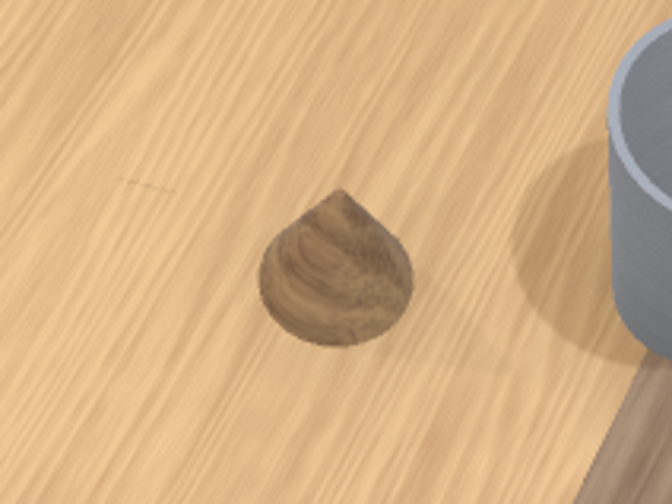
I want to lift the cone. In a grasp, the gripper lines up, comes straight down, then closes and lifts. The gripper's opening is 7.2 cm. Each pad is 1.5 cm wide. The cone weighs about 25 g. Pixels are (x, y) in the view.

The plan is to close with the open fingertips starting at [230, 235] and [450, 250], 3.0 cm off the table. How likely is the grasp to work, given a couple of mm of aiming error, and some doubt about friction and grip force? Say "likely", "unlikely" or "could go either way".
likely
